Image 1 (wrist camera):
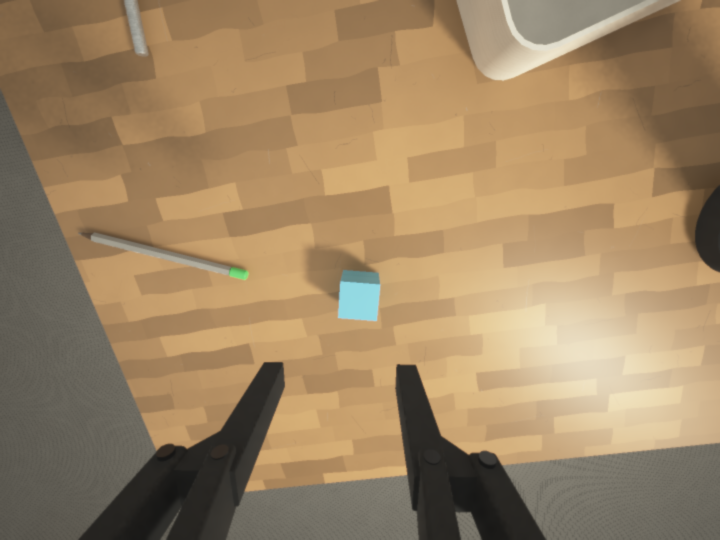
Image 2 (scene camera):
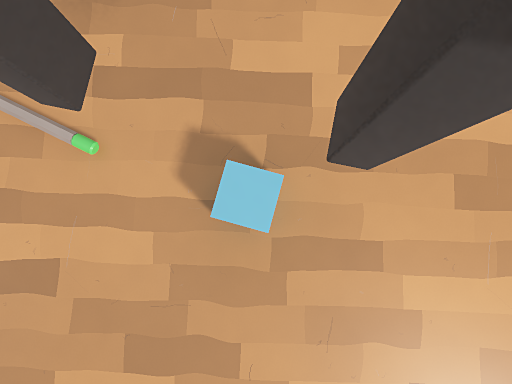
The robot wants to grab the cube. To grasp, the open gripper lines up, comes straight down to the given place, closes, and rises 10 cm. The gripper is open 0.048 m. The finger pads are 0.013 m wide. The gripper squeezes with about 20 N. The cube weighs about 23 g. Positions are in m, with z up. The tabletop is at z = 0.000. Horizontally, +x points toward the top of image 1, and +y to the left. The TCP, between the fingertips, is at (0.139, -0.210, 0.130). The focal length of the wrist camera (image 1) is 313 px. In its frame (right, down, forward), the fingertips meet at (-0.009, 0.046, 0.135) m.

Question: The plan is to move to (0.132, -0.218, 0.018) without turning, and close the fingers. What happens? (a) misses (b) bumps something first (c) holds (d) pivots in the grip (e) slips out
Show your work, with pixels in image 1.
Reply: Open fingertips: (332, 295) and (393, 296)
Their height above the table: 0.018 m
Way in: clear.
The fingers overlap it by 0.012 m from their tips.
Width at the pads: 0.029 m
Once gripped, the pads press on it head-on.
Weight: about 23 g
Center of mass: (359, 294), 0.000 m horizontally from the middle of where it's gripped
The pads can hold that.
Answer: c

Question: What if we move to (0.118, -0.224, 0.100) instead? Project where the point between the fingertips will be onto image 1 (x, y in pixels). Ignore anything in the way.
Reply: (371, 375)

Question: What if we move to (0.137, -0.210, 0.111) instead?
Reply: (343, 356)

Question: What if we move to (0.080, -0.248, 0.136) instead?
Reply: (422, 494)

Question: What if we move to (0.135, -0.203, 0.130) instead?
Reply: (325, 384)

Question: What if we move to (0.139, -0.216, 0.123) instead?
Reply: (355, 367)

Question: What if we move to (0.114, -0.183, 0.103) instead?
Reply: (295, 384)

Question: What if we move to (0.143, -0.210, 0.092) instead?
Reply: (345, 326)

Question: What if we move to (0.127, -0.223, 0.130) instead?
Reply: (370, 399)
